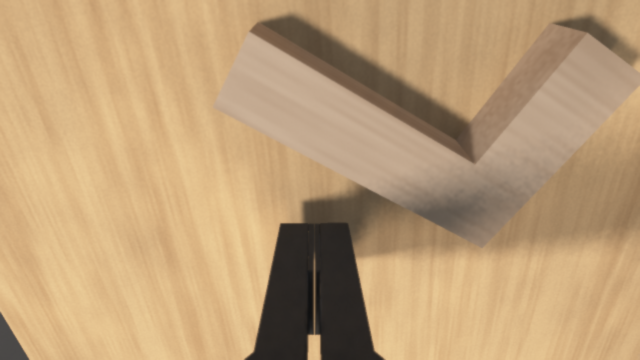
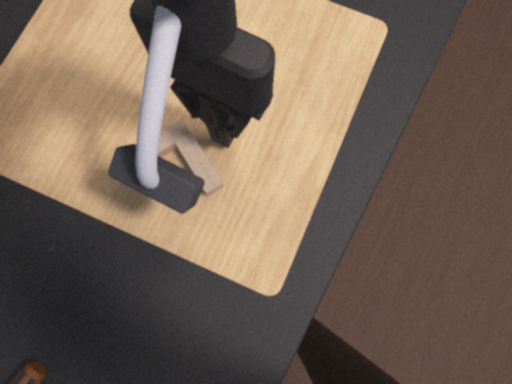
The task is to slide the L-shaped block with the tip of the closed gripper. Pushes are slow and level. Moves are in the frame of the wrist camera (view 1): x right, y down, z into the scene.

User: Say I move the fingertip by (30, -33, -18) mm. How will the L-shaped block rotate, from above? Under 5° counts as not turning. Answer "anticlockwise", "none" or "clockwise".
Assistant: none
